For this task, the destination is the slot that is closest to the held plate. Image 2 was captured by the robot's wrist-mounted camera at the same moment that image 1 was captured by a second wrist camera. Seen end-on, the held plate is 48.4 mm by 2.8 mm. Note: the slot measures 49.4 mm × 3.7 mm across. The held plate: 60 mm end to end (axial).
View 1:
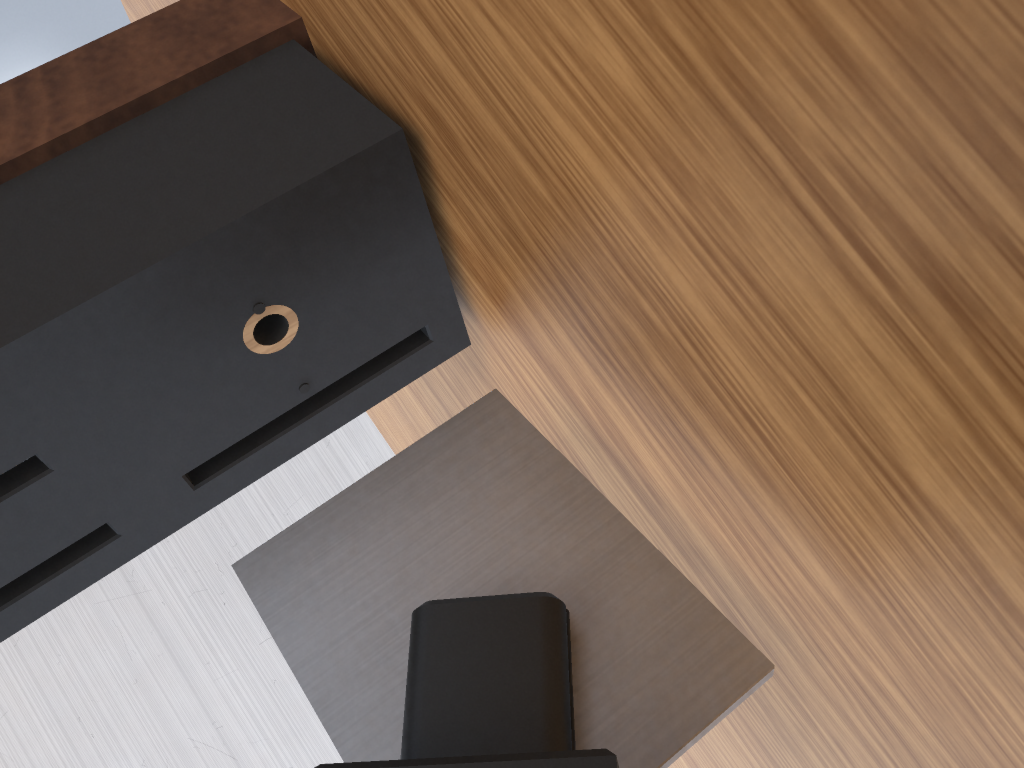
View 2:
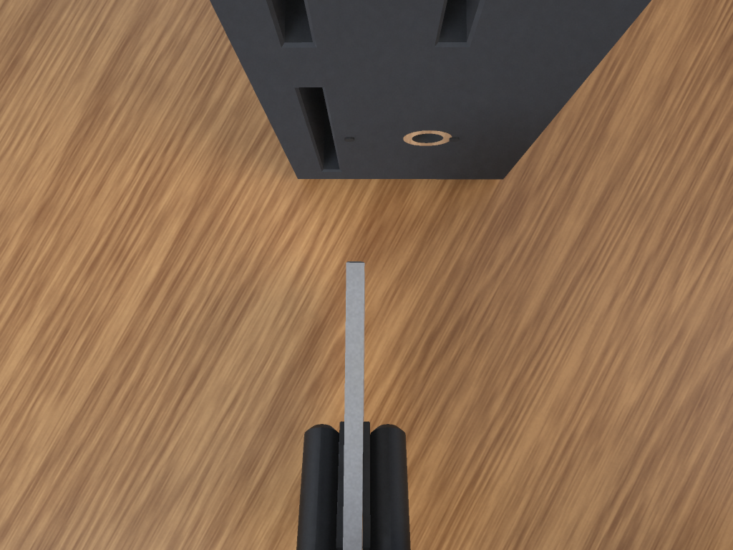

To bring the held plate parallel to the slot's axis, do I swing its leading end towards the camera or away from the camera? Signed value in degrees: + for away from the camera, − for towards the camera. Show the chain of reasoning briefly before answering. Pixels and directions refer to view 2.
If it were straight, the held plate would be seen about 84° from end-on
It's seen about 86° from end-on
Its tail end leans 86 - 84 = 2° away from the camera, so its leading end points towards the camera
=> 2

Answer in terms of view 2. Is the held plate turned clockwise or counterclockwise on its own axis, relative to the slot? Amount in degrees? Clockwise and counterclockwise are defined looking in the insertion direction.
1° clockwise
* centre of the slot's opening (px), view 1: (314, 405)
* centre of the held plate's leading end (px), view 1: (371, 476)
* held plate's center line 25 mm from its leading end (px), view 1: (459, 588)
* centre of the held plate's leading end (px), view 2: (357, 273)
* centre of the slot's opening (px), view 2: (322, 138)
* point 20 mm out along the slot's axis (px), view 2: (321, 240)
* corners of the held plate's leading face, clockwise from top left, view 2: (346, 261), (364, 261), (365, 281), (353, 281)
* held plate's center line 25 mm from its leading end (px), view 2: (356, 406)
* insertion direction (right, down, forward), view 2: [0.00, -1.00, 0.09]
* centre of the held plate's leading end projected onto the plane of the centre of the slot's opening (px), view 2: (358, 138)
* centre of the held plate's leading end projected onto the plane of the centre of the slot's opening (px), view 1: (301, 380)

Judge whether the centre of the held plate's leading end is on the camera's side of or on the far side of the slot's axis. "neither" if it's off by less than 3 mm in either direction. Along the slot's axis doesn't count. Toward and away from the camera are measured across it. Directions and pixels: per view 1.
camera's side
